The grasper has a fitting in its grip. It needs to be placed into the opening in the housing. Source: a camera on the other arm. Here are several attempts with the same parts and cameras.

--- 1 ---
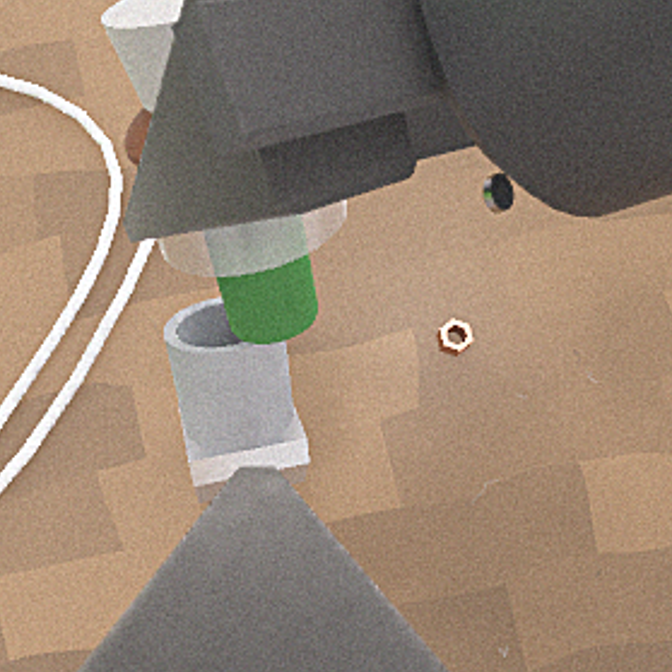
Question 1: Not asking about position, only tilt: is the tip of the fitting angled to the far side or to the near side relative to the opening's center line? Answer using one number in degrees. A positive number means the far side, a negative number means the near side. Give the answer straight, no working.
5
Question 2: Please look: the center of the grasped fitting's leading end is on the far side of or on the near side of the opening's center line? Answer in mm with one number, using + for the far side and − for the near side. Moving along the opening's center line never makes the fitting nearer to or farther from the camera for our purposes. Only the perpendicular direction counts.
-13.1
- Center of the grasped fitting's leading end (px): [274, 318]
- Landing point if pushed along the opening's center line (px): [276, 338]
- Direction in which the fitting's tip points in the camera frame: [0.21, 0.69, 0.69]

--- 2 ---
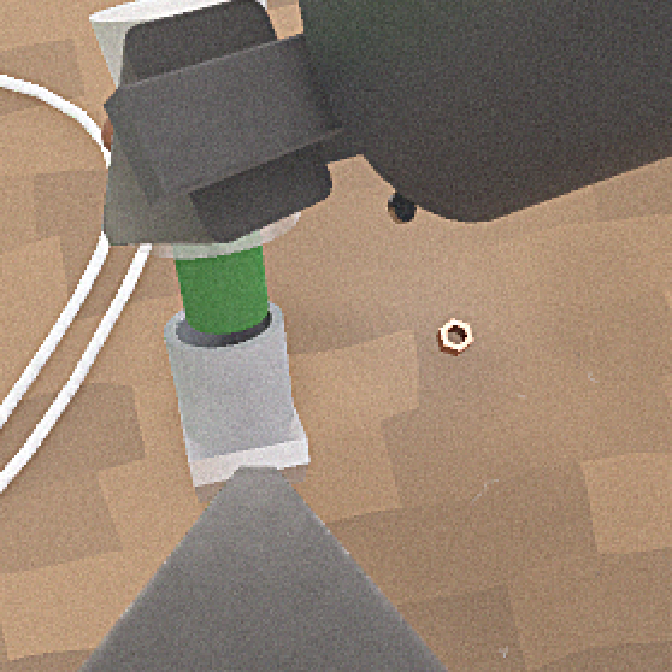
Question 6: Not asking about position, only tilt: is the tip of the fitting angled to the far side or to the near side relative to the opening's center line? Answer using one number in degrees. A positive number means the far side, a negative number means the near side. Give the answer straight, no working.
0
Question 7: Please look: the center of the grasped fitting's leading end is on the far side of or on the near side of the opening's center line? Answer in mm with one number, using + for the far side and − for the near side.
1.2
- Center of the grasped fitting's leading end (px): [228, 314]
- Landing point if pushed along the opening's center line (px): [228, 320]
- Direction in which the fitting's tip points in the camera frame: [0.12, 0.77, 0.63]

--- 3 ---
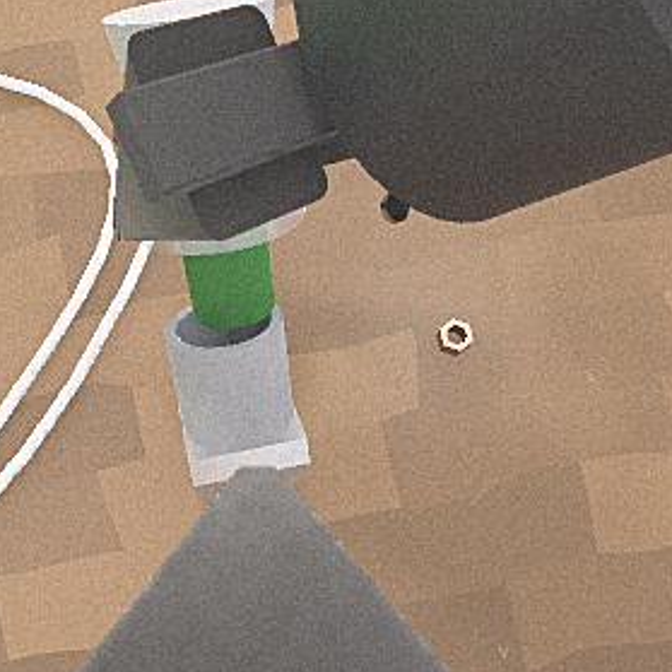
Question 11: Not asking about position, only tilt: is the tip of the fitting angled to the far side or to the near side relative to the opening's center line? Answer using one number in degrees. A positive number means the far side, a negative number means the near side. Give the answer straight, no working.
0
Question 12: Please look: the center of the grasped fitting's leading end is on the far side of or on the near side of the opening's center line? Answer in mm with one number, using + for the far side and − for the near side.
6.0
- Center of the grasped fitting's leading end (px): [234, 310]
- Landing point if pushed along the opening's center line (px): [234, 310]
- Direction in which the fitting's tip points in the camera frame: [0.12, 0.77, 0.63]

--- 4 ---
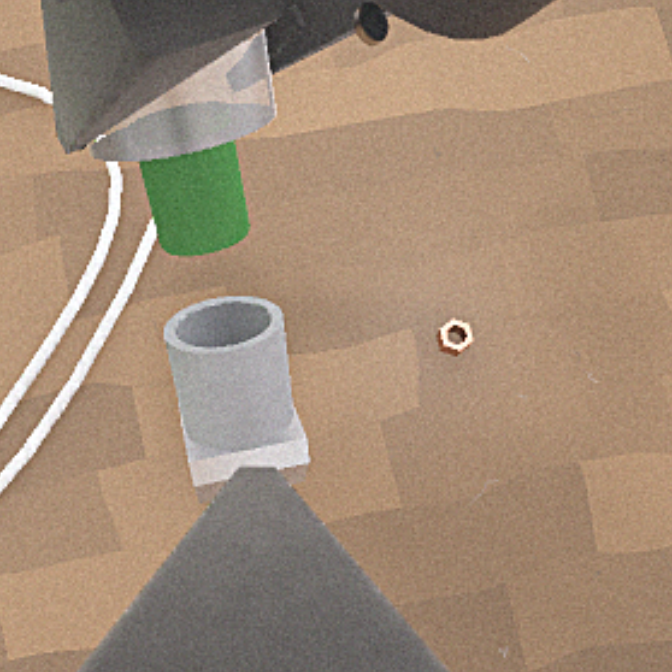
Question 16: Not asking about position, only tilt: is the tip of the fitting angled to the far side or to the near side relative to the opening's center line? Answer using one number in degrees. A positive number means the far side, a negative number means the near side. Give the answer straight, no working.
-1
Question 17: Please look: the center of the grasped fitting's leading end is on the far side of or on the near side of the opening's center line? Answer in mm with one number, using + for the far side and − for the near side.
-2.5
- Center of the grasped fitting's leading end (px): [205, 238]
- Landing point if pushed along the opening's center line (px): [220, 327]
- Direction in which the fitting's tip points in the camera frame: [0.17, 0.77, 0.61]

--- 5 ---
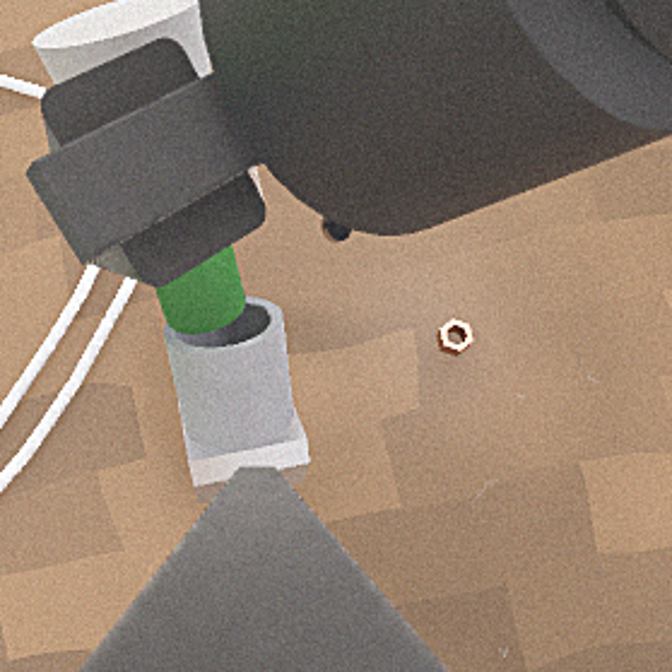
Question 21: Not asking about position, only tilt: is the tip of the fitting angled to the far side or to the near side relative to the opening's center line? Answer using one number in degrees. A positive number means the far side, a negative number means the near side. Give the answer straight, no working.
3
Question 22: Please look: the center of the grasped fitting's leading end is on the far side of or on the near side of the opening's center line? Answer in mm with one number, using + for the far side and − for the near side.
5.3
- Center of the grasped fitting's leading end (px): [206, 311]
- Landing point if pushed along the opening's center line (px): [207, 316]
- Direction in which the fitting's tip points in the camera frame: [0.21, 0.71, 0.67]

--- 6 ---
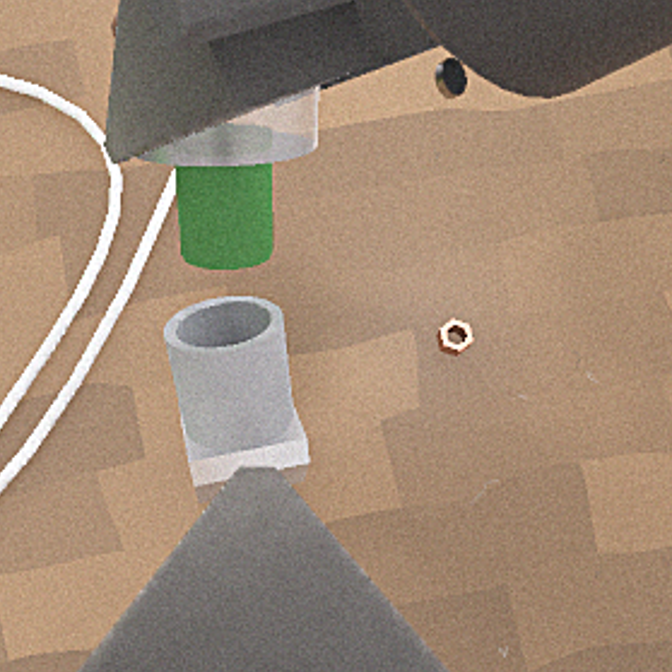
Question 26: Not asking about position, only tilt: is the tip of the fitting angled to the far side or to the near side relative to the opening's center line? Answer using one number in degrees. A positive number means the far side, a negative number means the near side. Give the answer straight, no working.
-4
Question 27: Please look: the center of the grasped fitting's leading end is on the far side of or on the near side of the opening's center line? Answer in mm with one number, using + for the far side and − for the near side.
-5.2
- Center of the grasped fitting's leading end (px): [227, 255]
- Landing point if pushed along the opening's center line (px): [238, 329]
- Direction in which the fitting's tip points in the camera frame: [0.02, 0.82, 0.57]

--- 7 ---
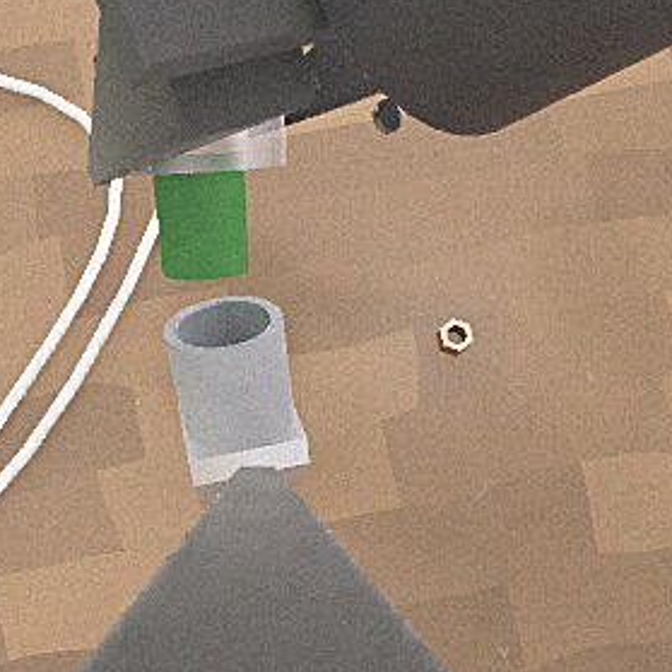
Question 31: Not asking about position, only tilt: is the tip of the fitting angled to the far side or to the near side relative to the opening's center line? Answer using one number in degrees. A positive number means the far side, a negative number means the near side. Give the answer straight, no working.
-13
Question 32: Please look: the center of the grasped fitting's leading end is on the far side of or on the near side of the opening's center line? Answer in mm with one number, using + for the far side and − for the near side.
2.5
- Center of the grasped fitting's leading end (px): [206, 272]
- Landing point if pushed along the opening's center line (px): [214, 320]
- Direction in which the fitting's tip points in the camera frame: [0.05, 0.90, 0.43]

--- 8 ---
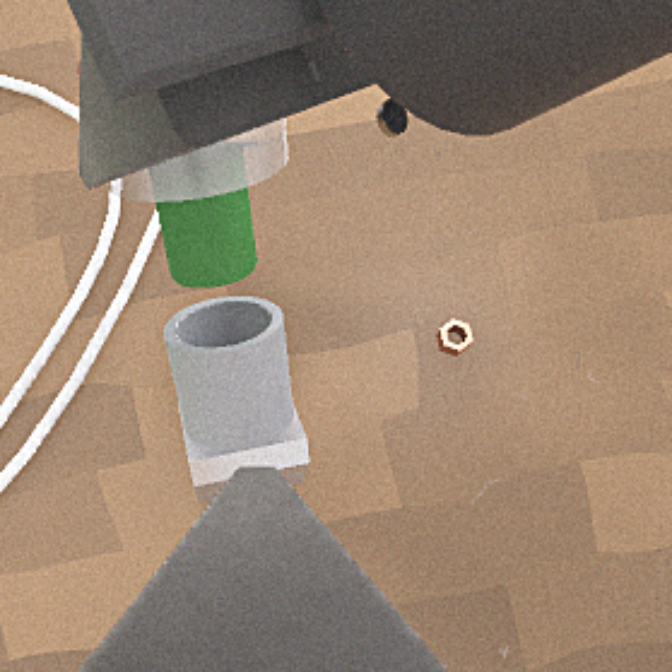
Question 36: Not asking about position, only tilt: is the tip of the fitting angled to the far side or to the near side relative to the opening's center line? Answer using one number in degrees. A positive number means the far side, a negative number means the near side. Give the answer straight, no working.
0
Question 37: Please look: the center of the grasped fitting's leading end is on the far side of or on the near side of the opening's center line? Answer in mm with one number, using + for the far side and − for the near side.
0.0
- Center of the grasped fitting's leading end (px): [214, 270]
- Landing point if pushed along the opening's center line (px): [223, 323]
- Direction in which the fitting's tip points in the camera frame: [0.12, 0.77, 0.63]
